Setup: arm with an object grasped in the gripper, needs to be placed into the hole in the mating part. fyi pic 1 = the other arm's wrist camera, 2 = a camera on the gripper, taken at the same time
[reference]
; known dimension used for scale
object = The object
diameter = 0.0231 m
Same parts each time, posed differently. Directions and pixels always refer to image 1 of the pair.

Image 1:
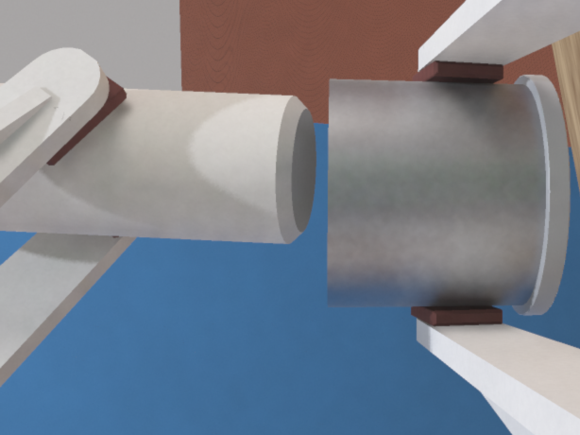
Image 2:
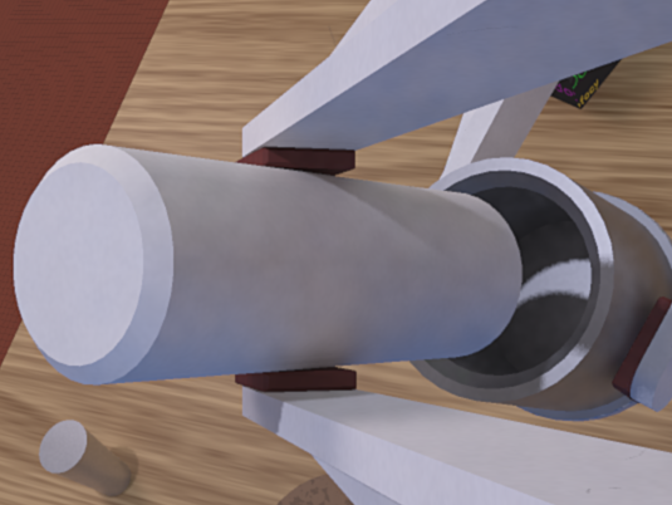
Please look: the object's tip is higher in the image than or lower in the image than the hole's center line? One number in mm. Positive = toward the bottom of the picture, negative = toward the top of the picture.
-3.5

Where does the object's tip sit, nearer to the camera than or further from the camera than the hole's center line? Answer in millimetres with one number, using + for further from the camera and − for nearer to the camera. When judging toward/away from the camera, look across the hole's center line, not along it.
1.8

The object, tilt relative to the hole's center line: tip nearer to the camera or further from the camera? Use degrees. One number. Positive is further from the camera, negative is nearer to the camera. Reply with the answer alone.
-9.2

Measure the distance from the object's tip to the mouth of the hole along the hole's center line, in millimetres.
3.7

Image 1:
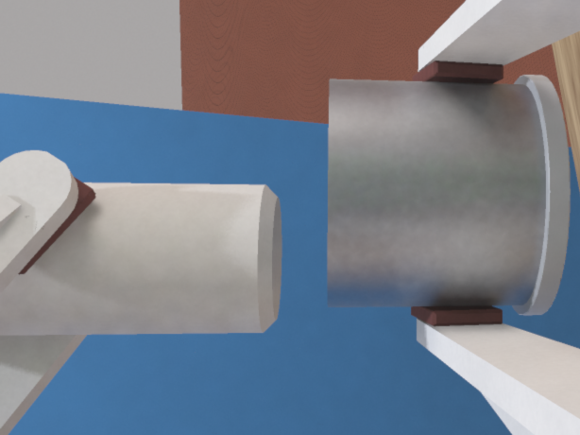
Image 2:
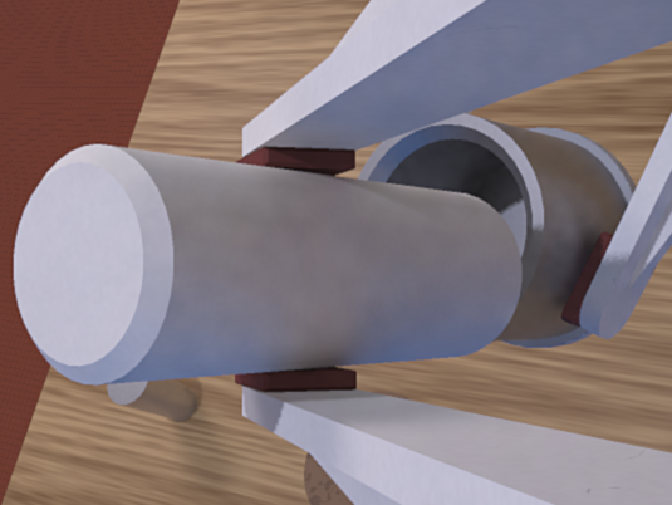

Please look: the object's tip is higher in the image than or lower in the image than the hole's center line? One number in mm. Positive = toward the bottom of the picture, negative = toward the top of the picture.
10.1

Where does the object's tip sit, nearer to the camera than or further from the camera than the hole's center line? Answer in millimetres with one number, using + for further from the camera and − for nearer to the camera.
3.6

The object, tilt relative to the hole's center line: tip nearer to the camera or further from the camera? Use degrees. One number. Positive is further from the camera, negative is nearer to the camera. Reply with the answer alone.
-0.6

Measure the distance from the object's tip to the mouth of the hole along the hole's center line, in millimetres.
7.9

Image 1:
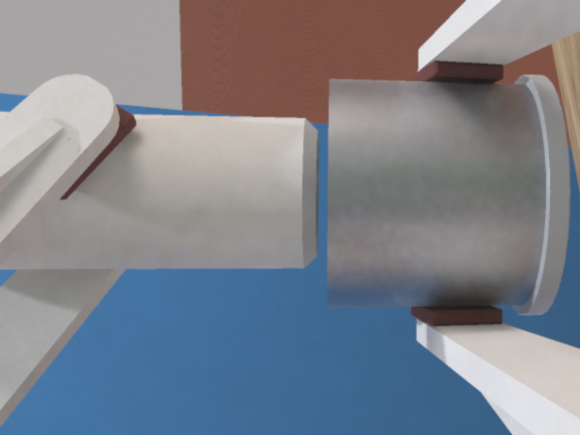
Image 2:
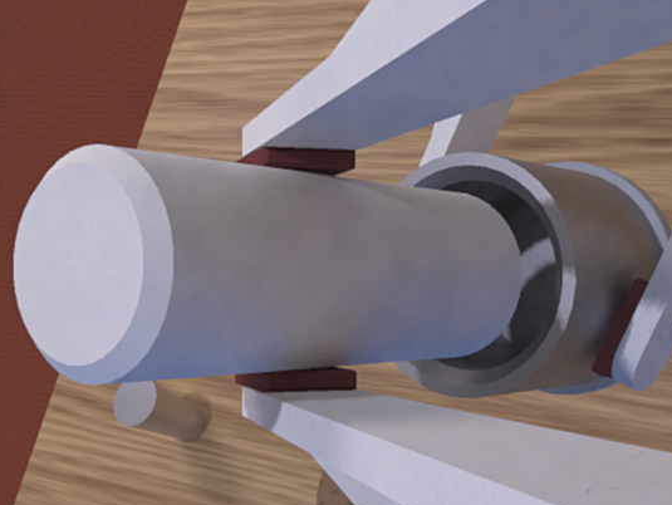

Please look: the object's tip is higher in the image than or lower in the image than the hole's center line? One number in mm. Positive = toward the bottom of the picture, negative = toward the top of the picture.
0.0

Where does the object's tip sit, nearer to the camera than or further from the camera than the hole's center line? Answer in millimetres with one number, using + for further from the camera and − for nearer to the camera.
0.0

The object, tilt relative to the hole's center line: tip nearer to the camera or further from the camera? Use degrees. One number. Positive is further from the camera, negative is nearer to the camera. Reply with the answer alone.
0.0

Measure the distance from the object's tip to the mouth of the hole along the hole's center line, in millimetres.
1.7

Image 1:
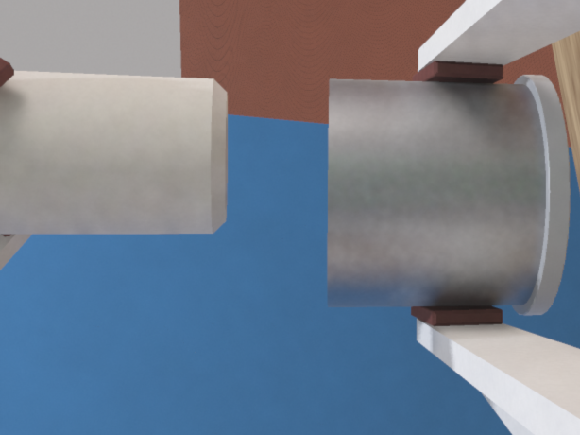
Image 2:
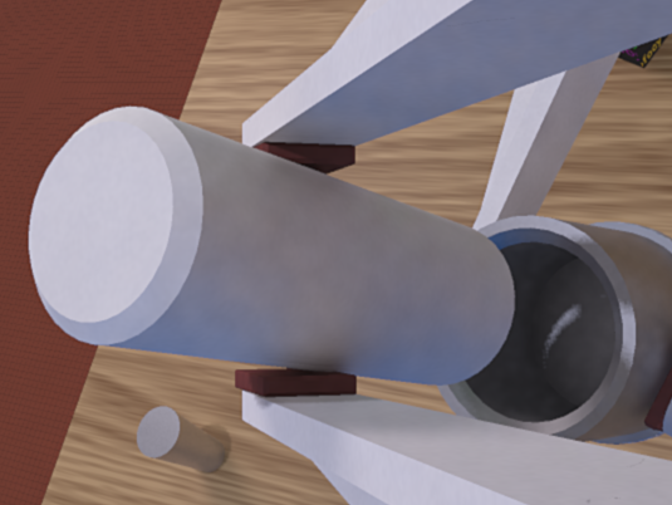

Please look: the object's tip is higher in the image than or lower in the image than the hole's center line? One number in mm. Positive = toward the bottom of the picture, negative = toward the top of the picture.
-5.4

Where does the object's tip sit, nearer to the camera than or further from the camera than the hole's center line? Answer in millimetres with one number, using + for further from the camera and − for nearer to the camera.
-1.4

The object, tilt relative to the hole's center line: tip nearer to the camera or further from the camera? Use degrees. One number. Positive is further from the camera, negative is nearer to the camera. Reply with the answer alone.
6.1

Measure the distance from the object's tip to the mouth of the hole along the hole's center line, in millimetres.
15.2

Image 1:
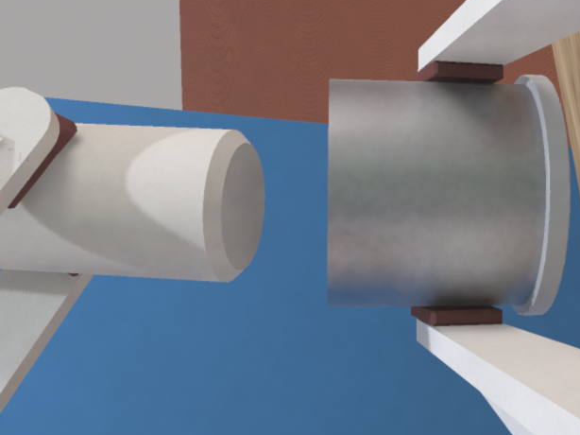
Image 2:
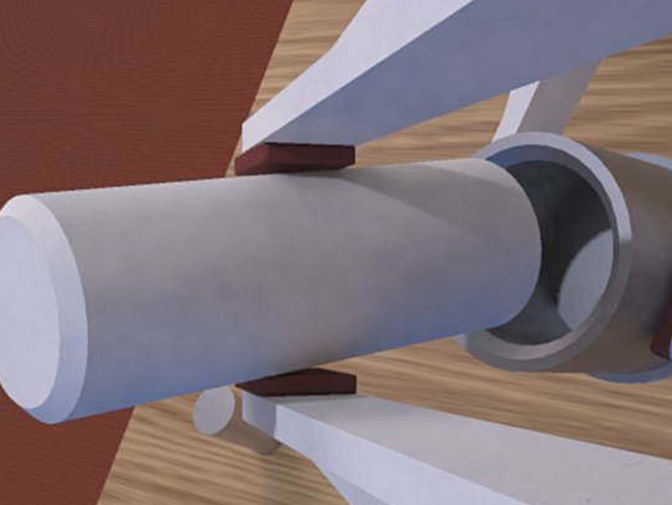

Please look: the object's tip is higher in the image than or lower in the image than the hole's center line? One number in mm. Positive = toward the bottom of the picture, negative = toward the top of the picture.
2.1

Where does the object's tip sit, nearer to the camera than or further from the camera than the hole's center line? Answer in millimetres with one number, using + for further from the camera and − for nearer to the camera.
-1.1

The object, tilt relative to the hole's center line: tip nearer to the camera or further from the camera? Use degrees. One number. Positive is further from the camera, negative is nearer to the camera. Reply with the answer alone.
-13.3

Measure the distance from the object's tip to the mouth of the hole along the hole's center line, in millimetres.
12.6
